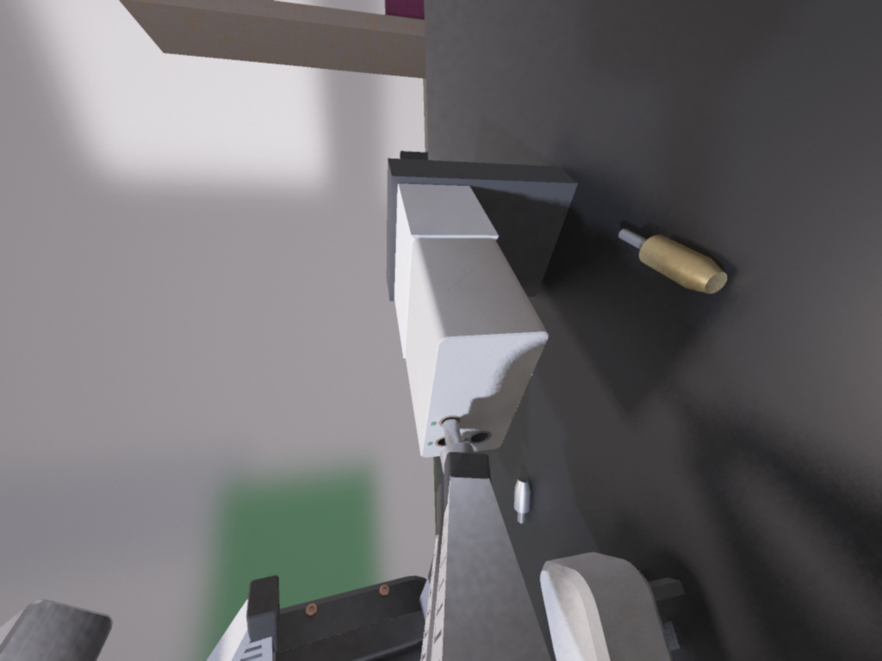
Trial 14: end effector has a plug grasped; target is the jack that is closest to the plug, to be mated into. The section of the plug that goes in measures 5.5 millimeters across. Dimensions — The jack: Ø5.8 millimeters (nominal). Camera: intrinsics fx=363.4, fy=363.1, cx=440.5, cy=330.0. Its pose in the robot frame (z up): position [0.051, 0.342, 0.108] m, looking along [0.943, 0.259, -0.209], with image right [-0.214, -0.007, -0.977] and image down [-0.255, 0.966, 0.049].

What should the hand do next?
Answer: It's lined up and straight, so push it straight in.
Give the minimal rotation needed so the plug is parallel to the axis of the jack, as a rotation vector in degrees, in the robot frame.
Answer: [0, 0, 0]
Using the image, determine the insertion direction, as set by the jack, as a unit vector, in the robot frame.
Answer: [0.88, -0.48, 0.00]
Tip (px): (449, 421)
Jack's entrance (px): (449, 421)
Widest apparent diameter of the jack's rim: 17 px
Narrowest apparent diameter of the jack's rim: 9 px
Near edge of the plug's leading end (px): (449, 418)
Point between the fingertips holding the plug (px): (460, 475)
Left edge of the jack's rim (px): (441, 423)
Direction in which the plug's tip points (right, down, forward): [-0.18, -0.69, 0.70]
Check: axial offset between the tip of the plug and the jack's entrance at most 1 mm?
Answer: Yes
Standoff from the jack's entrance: 0.2 mm
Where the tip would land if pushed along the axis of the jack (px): (449, 421)
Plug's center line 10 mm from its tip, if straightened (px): (455, 448)
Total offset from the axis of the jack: 0.0 mm
